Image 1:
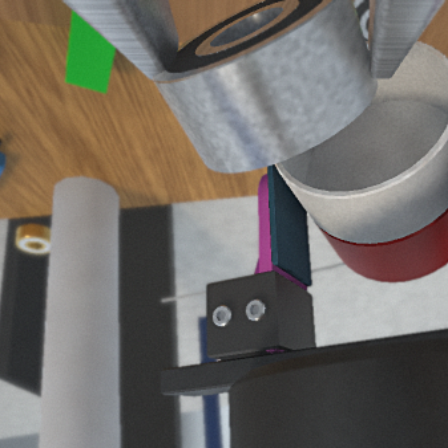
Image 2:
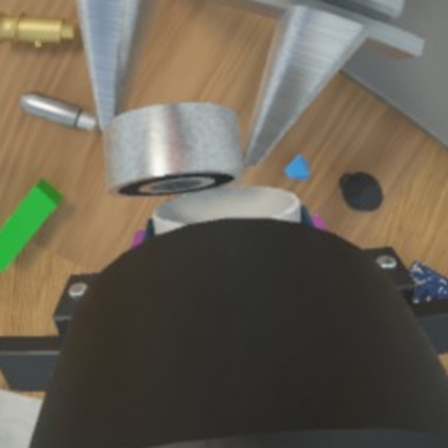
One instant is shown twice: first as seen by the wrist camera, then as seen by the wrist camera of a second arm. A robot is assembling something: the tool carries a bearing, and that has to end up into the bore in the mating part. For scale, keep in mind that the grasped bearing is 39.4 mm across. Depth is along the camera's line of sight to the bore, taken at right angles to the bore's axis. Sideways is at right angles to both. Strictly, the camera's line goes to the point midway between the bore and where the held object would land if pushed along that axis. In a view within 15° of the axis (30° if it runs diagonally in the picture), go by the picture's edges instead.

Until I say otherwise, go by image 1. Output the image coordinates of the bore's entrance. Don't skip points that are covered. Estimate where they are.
(359, 112)

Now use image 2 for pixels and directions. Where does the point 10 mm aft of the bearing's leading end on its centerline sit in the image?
(172, 151)

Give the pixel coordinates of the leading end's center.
(176, 185)

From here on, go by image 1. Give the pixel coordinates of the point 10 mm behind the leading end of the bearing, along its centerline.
(265, 69)

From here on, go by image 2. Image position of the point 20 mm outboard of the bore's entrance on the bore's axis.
(220, 135)

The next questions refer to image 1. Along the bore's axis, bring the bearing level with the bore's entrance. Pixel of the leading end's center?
(301, 140)

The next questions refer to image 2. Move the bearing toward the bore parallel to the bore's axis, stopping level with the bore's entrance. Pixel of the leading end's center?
(179, 210)

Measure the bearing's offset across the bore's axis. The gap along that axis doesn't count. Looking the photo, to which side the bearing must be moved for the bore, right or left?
Right

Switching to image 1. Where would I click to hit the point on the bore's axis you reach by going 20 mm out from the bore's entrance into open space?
(327, 32)

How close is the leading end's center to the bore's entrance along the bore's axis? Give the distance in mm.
7 mm

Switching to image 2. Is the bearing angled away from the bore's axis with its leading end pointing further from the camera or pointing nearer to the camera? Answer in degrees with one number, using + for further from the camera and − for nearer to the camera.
-21

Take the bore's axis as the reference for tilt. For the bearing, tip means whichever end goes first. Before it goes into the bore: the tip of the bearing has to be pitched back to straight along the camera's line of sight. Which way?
Away from the lens

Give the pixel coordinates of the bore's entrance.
(226, 203)

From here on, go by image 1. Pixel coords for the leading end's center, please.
(287, 116)

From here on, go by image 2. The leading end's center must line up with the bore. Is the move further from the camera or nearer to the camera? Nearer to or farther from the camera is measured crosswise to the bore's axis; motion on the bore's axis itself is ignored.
further
